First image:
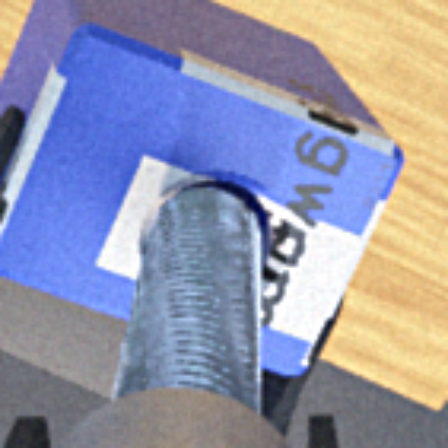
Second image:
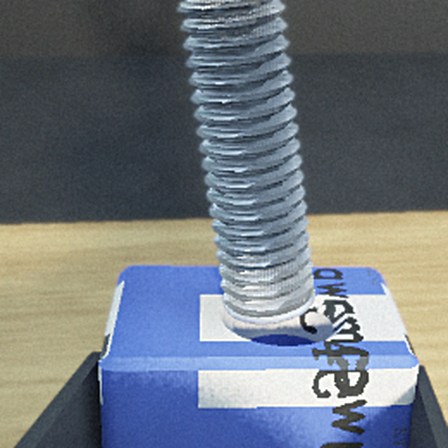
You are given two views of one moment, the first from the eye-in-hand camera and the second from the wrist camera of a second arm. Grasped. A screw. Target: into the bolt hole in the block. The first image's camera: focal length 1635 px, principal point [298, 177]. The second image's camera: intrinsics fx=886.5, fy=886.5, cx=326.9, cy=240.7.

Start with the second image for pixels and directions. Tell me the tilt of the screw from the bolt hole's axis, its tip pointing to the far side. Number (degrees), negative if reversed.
+2
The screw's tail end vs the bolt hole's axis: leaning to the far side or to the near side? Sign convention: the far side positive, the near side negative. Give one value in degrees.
-2
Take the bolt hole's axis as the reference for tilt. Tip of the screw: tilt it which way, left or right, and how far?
9° to the left
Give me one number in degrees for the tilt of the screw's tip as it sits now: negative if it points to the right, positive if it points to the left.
-9°
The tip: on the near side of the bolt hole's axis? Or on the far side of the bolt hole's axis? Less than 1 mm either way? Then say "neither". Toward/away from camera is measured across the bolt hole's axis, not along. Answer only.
neither
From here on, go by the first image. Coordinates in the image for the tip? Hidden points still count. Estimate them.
[203, 239]
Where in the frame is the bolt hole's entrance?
[214, 243]
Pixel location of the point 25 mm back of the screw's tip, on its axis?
[197, 301]
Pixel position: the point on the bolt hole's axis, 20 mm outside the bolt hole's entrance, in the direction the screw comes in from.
[234, 296]
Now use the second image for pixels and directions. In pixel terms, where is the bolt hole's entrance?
[283, 315]
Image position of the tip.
[270, 303]
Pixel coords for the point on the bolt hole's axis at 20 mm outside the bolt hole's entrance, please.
[289, 206]
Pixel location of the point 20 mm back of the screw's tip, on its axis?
[256, 194]
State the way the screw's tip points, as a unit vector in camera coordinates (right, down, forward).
[0.09, 0.91, 0.42]
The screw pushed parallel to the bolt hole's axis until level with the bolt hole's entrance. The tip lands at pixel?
[270, 314]
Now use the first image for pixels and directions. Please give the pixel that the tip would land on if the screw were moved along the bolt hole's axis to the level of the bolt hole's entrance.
[201, 233]
